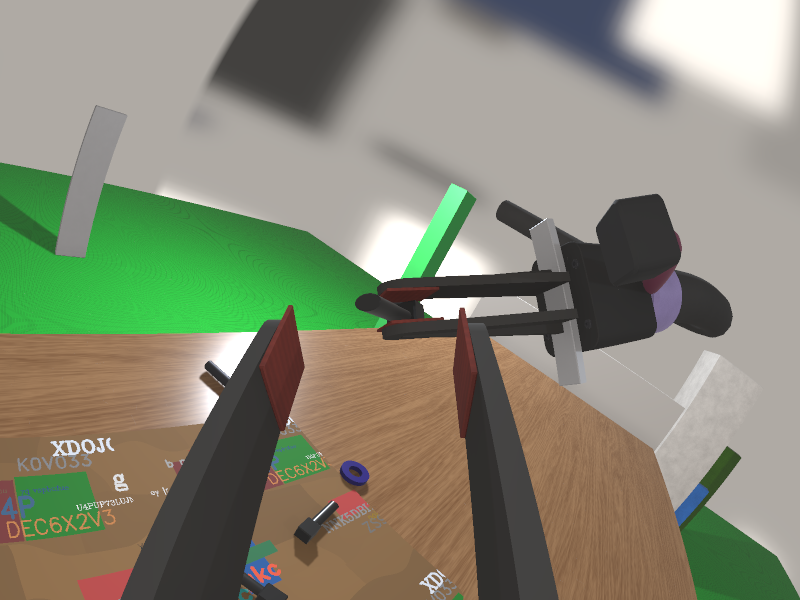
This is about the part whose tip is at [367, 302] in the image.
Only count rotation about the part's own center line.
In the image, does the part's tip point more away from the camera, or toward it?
Toward
